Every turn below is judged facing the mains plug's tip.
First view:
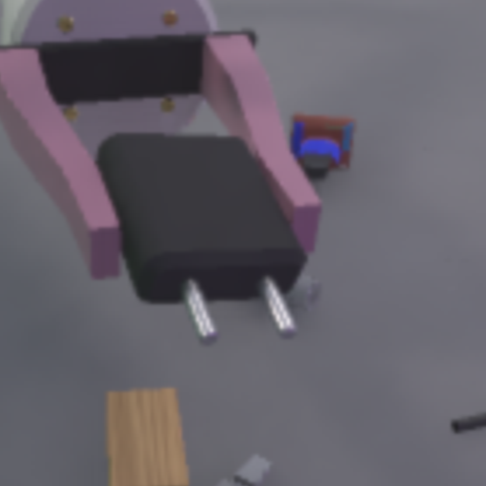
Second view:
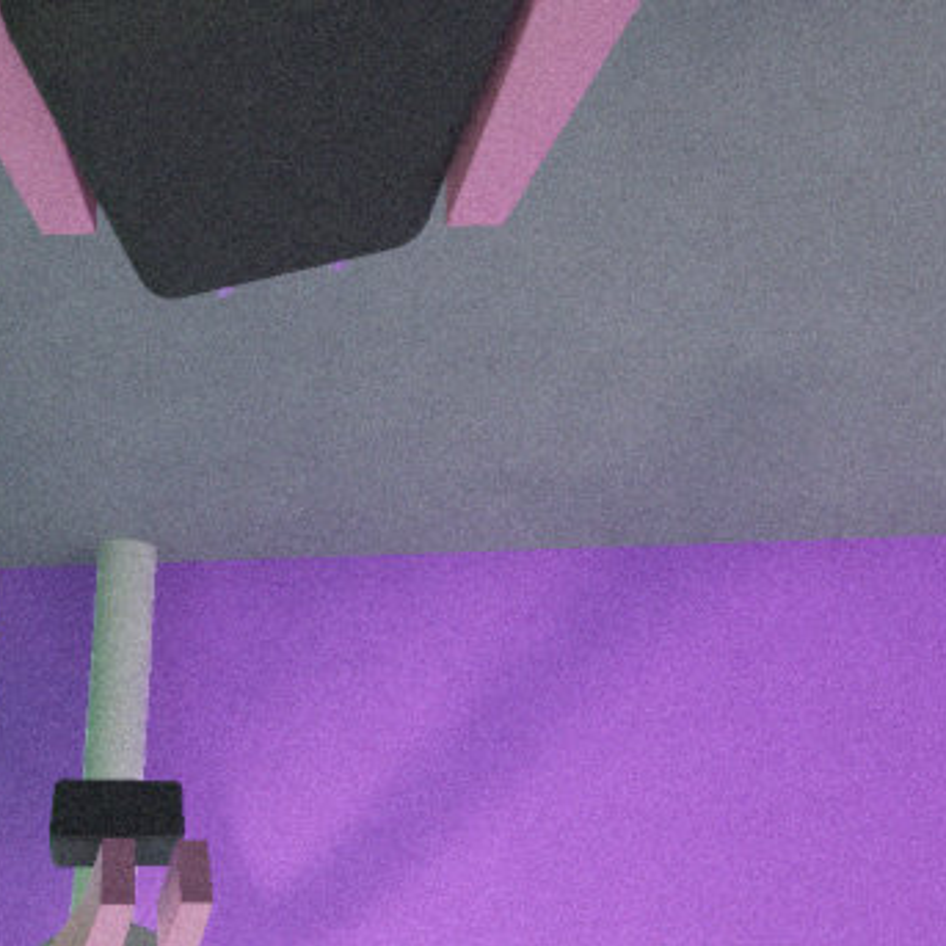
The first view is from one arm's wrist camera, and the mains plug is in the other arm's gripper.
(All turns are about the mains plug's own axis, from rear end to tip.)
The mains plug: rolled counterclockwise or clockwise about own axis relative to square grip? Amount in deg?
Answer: Clockwise, 10 degrees
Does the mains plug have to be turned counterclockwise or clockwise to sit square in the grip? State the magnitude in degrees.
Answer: Counterclockwise, 10 degrees
